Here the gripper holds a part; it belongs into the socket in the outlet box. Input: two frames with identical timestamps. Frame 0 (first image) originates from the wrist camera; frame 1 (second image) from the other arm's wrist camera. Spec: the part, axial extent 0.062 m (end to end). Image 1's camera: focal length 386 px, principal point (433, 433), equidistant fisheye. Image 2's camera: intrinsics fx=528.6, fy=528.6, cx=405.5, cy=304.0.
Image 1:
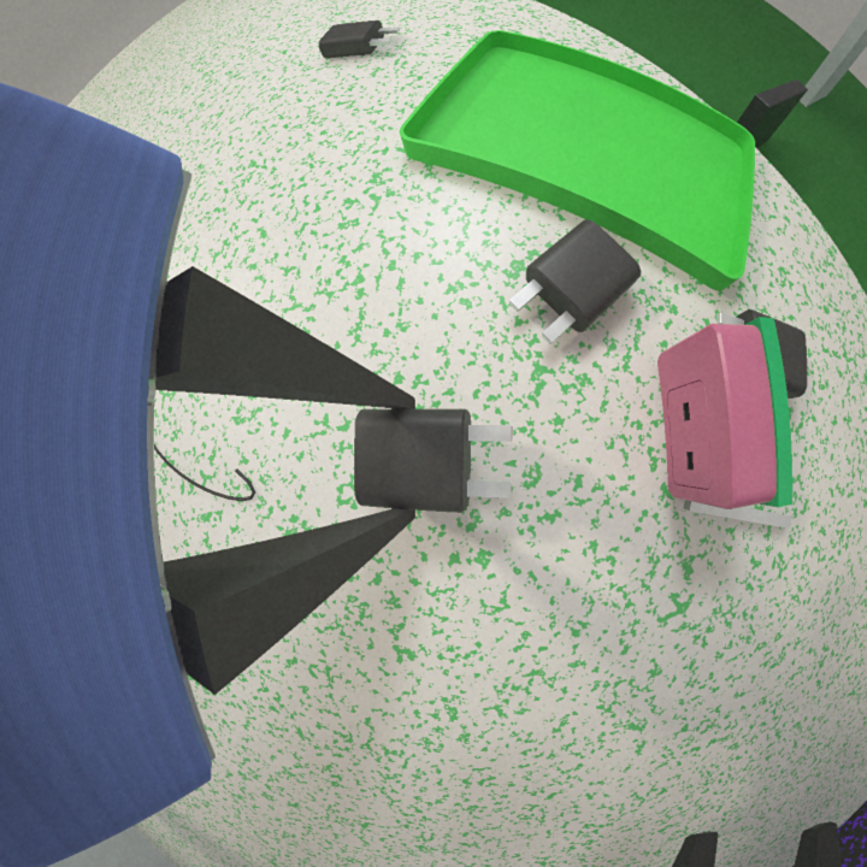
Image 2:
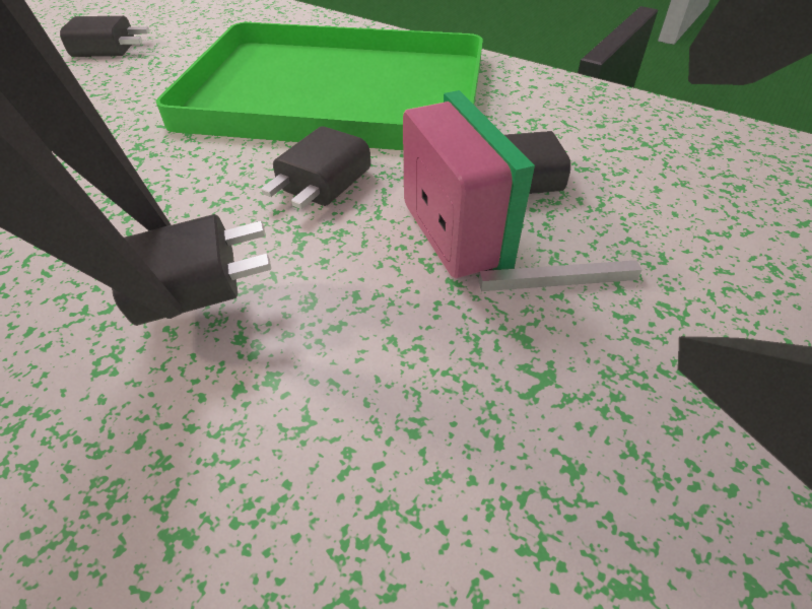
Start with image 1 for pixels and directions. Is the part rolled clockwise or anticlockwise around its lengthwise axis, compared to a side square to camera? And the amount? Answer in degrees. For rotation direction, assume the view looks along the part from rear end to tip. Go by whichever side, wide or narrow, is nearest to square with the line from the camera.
4° clockwise
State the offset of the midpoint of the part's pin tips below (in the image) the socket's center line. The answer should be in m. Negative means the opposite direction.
0.0047
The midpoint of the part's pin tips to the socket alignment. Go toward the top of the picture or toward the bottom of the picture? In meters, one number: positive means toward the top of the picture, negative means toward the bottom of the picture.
0.0047
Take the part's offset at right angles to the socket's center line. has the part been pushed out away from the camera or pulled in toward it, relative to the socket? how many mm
pulled in toward the camera, 6.8 mm
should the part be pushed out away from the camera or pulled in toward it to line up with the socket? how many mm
pushed out away from the camera, 6.8 mm
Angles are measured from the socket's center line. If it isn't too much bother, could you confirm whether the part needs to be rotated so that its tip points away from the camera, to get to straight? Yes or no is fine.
Yes
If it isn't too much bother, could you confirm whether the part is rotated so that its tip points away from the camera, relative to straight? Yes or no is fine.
No
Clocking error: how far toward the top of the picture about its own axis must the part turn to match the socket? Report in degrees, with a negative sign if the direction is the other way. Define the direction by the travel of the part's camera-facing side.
3
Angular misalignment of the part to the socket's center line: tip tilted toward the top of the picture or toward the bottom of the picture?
down
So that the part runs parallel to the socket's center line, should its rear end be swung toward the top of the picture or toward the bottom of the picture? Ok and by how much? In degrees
5° down
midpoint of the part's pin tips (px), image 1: (512, 461)
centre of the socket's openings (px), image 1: (688, 436)
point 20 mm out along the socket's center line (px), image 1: (650, 439)
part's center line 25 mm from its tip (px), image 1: (449, 459)
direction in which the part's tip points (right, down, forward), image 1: [0.97, 0.02, -0.22]
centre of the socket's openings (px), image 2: (433, 209)
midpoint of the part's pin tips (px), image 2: (266, 244)
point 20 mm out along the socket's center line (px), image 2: (395, 218)
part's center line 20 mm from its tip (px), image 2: (222, 256)
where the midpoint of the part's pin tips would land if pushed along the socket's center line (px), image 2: (437, 203)
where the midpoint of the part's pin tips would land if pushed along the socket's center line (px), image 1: (696, 446)
